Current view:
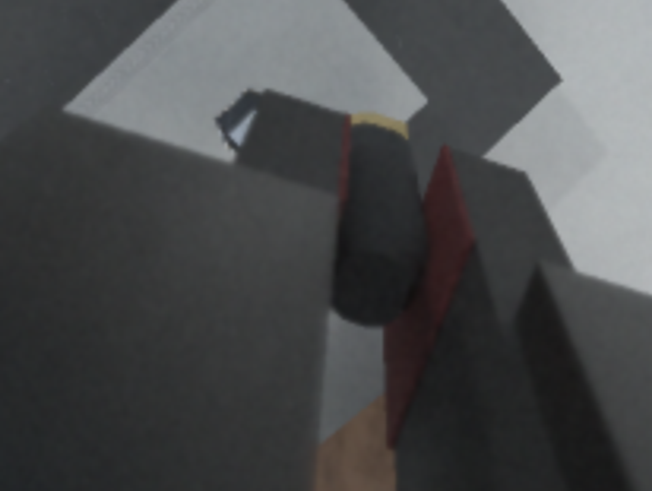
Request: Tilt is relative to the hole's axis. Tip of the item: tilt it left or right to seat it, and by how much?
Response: Left by 16°
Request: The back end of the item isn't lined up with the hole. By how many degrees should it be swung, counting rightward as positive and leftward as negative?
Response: +16°
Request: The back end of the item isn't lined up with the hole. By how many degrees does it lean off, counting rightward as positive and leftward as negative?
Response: -16°
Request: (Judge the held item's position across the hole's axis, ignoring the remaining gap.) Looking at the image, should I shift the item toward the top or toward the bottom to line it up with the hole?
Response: Shift it toward the top of the image.
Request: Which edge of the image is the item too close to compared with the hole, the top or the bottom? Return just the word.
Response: bottom
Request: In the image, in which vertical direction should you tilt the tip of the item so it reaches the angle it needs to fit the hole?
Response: Down
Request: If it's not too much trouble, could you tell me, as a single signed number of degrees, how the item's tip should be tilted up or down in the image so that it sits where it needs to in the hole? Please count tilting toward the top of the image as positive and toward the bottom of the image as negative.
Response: -4°
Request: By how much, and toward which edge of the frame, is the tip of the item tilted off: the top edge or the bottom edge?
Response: 4° toward the top edge
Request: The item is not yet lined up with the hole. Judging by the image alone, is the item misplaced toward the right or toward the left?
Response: Toward the right
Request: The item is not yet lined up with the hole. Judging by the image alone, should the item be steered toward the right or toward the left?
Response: Toward the left
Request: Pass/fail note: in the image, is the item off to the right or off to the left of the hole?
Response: Off to the right
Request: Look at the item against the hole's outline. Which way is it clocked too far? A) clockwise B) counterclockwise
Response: B
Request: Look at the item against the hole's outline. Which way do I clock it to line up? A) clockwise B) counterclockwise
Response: A
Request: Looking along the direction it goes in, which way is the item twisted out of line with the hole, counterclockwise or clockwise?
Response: It's twisted 31° counterclockwise out of line.
